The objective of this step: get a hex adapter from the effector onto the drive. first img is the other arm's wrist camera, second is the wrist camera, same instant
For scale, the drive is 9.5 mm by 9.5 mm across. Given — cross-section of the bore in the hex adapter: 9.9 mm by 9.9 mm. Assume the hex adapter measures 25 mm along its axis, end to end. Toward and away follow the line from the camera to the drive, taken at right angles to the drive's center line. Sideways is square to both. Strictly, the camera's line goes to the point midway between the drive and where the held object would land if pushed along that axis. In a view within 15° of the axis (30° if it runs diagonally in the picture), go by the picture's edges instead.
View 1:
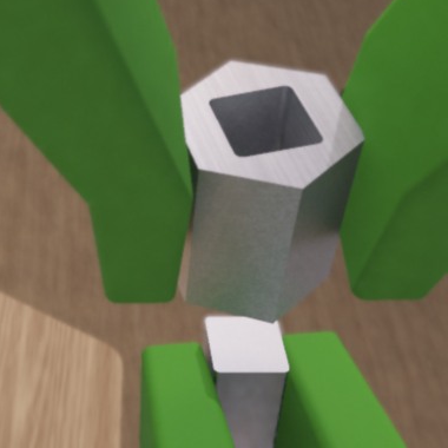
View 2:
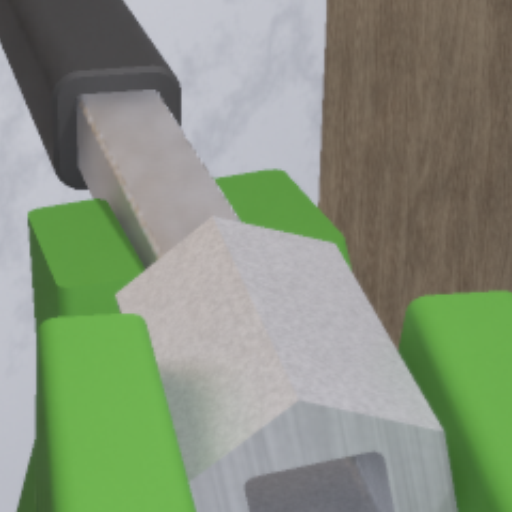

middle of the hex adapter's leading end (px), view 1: [241, 258]
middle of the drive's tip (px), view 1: [246, 343]
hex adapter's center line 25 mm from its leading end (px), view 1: [264, 121]
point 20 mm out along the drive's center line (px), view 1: [261, 236]
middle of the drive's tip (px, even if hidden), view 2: [211, 300]
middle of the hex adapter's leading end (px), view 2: [234, 318]
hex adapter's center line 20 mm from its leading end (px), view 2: [302, 471]
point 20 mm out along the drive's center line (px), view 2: [272, 412]
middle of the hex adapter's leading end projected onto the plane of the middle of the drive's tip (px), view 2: [200, 258]
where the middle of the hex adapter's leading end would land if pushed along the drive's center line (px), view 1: [233, 319]
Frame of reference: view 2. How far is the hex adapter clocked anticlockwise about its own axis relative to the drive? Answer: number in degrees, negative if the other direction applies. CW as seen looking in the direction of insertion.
11.6
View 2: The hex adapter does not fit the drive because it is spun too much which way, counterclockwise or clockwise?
counterclockwise
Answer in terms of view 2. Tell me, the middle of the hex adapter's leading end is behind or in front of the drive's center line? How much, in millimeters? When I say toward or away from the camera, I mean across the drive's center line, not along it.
in front, 4.3 mm
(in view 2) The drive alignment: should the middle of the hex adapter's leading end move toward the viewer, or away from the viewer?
away
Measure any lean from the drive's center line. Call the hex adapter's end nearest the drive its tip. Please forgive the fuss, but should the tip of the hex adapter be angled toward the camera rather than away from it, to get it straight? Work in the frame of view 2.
No
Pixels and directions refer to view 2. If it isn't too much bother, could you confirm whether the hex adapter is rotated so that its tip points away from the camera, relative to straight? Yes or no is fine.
No
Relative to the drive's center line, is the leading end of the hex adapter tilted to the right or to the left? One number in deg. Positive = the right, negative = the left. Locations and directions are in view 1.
-1.4
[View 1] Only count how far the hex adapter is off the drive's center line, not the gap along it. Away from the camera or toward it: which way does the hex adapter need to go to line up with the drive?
toward
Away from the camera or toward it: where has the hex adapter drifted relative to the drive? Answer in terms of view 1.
Away from it
